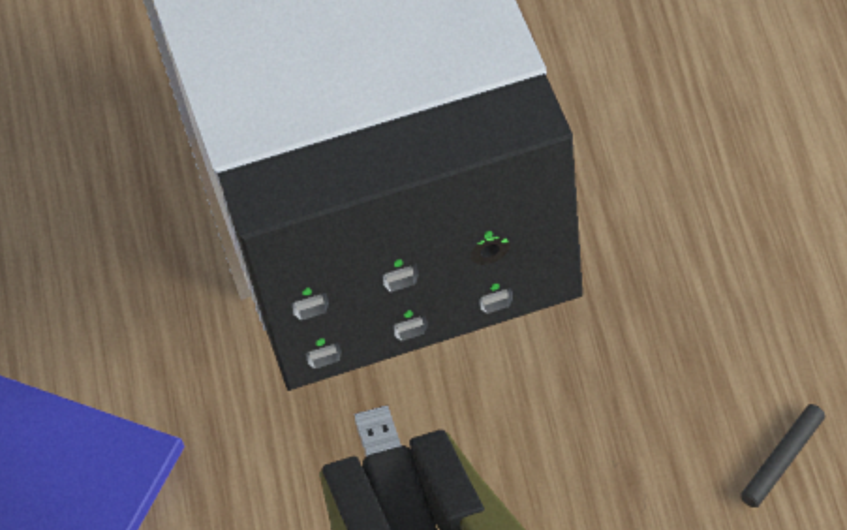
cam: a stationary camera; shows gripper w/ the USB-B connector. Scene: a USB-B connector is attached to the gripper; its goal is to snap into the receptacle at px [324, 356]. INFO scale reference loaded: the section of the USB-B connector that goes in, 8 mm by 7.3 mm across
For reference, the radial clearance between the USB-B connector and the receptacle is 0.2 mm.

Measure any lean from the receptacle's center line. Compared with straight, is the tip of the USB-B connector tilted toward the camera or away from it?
The tip is tilted 5° toward the camera.
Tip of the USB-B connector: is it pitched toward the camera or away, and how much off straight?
Toward, 5°
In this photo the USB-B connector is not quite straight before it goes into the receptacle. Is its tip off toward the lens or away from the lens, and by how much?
Toward the lens, 5°
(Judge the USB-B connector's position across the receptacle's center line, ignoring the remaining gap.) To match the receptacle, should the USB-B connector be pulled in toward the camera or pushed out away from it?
Pushed out
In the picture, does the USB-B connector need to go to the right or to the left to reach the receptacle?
It needs to go to the left.
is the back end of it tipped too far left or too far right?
left
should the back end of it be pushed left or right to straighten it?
right
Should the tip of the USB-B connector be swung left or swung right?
It should be swung left.
